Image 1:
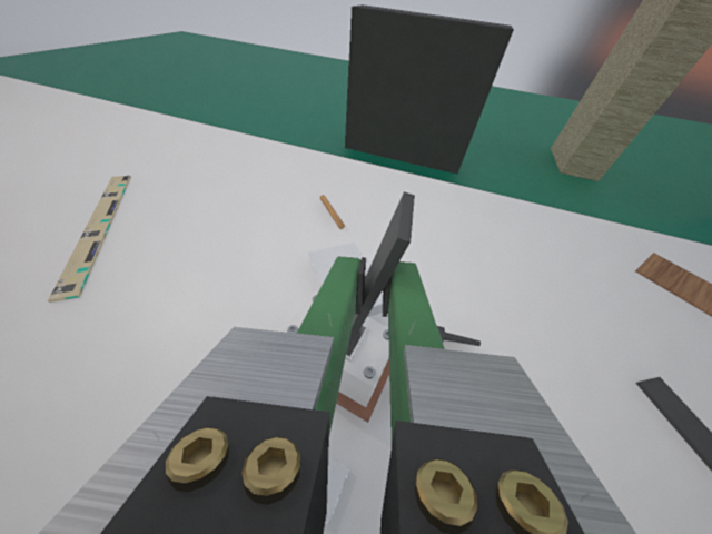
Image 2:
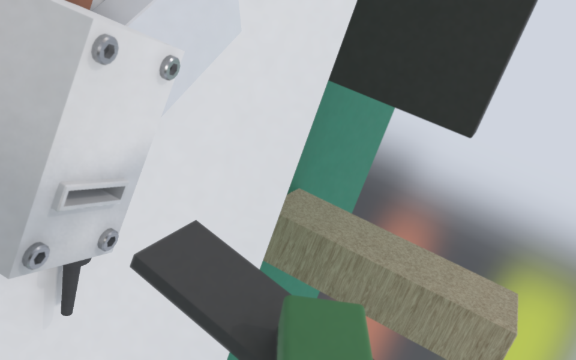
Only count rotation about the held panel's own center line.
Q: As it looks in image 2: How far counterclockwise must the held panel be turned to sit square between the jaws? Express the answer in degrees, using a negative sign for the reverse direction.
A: 4

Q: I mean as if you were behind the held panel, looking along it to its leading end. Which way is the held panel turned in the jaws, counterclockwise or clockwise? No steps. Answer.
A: Clockwise

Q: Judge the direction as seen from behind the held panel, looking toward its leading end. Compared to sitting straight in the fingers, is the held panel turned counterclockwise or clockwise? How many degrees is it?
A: Clockwise, 4°
